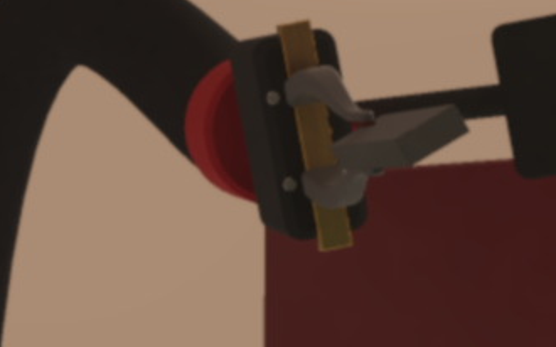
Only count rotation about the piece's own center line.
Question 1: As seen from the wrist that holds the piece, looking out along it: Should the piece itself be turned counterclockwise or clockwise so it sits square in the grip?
counterclockwise

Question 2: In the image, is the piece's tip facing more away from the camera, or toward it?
toward

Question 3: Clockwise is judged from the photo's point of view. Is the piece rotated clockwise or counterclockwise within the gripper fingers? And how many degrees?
counterclockwise, 19°
